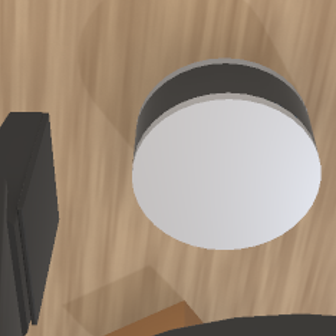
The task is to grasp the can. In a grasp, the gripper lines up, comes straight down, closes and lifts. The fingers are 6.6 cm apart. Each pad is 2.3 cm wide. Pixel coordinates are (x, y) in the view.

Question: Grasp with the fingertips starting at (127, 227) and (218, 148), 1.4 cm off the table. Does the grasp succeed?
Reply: No
